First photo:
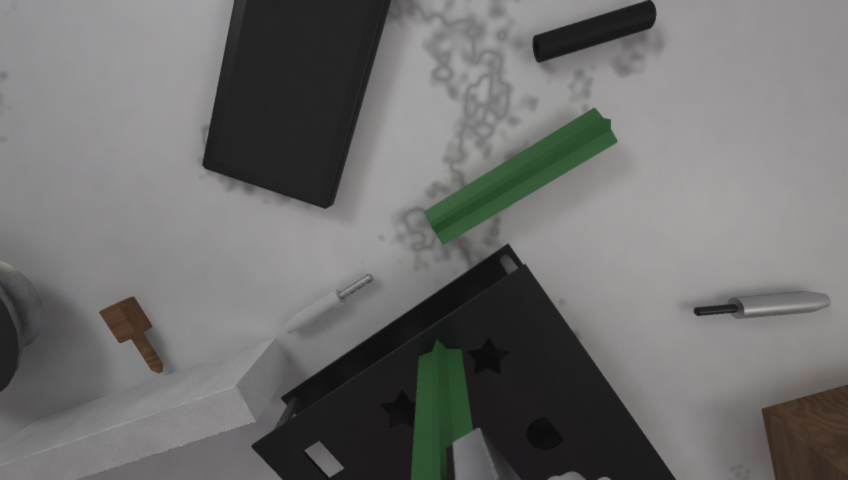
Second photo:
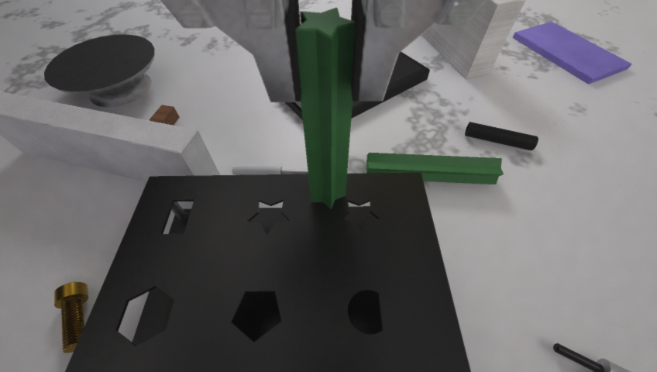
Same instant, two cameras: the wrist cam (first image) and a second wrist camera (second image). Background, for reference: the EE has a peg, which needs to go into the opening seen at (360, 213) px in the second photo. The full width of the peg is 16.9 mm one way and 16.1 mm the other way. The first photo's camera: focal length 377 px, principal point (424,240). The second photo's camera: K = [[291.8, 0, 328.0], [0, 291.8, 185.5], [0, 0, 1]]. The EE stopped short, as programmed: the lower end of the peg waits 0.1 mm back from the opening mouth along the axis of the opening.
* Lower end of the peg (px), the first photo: (441,358)
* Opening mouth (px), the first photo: (487,357)
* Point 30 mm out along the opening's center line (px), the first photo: (501,408)
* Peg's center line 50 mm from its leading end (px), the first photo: (445,458)
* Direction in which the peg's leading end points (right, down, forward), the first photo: [0.02, -0.23, 0.97]
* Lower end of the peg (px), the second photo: (327,194)
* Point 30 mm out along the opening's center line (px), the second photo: (366,173)
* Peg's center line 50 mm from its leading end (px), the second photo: (325,114)
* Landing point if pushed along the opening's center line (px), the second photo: (327,194)
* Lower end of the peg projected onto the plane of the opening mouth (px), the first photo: (441,358)

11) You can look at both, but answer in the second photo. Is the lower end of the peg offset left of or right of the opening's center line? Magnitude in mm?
Left, 16.1 mm

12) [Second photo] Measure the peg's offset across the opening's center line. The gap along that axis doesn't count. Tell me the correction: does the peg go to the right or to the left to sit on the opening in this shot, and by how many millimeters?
To the right, 16.1 millimeters

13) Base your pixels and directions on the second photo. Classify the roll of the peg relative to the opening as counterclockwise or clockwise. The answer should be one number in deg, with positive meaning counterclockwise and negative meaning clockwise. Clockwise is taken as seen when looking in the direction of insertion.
12

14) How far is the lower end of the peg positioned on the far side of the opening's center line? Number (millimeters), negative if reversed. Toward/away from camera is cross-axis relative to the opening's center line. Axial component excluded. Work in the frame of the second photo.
9.1

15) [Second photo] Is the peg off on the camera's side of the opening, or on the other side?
the other side
